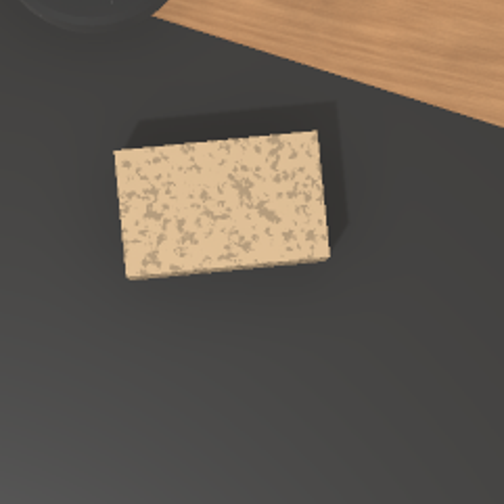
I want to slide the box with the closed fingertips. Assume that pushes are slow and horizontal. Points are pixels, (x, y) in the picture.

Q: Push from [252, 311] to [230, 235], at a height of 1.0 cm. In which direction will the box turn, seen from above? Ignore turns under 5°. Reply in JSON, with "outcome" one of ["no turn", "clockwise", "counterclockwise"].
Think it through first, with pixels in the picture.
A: In the picture, it goes mostly up.
The center of mass is at [221, 207].
The push's line passes through the center of mass.
Pushing up, through the center of mass, slides it with almost no turn.
Answer: {"outcome": "no turn"}
